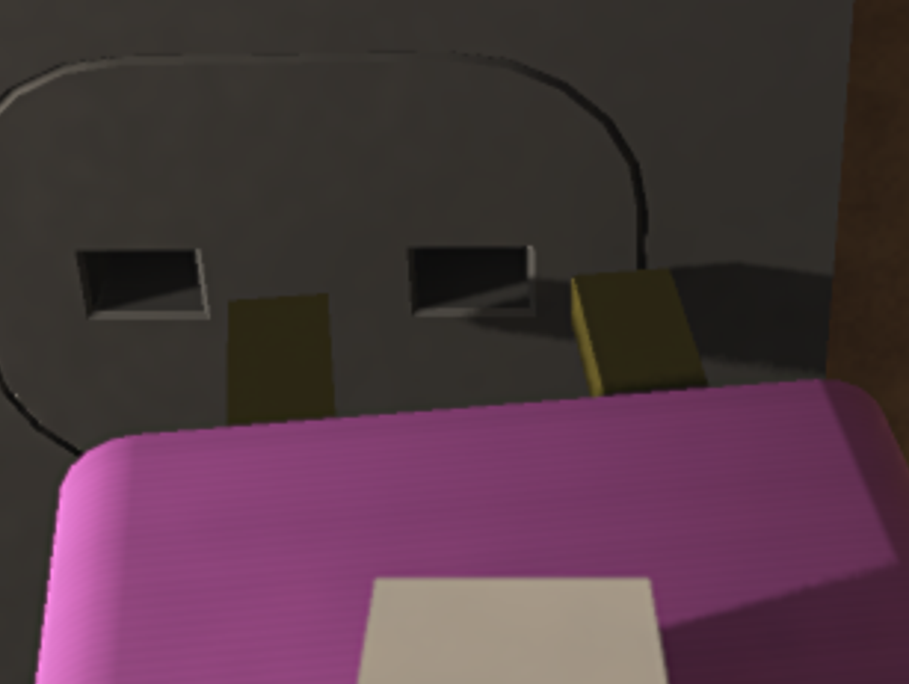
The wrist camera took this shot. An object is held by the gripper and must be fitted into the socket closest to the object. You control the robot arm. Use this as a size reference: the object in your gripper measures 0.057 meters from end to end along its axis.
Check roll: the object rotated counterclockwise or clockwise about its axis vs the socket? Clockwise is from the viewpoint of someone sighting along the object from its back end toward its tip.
Clockwise

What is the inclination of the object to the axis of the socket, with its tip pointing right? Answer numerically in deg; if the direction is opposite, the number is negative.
-8

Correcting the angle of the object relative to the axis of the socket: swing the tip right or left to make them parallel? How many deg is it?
Right, 8 degrees

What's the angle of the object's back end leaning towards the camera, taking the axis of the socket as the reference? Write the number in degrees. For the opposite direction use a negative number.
5

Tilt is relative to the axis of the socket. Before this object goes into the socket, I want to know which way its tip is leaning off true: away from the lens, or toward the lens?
Away from the lens

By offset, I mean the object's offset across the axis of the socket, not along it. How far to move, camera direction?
2.6 mm away from the camera.

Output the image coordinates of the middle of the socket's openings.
[307, 283]

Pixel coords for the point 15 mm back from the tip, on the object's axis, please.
[475, 460]

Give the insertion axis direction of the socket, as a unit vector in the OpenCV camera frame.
[0.02, -0.51, 0.86]

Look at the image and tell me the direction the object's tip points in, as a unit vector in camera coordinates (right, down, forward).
[-0.12, -0.45, 0.89]

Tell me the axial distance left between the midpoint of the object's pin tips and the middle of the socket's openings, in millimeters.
3.5 mm

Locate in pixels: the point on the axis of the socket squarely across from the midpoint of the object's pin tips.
[300, 318]

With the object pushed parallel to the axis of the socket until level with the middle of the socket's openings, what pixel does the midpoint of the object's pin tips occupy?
[453, 270]

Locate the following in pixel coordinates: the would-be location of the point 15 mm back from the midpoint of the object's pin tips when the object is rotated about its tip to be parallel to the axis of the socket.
[438, 475]
